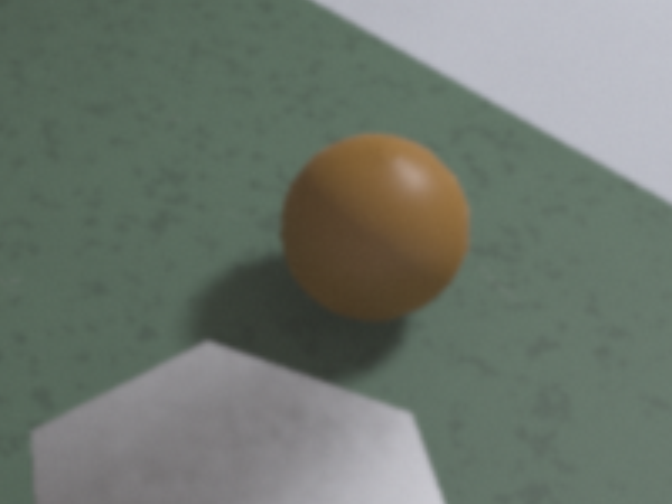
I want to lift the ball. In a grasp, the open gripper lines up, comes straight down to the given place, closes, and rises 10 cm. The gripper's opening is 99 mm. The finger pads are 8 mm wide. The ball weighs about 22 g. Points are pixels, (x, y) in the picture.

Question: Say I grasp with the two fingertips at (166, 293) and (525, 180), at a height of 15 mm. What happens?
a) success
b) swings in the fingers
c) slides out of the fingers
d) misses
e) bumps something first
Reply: a
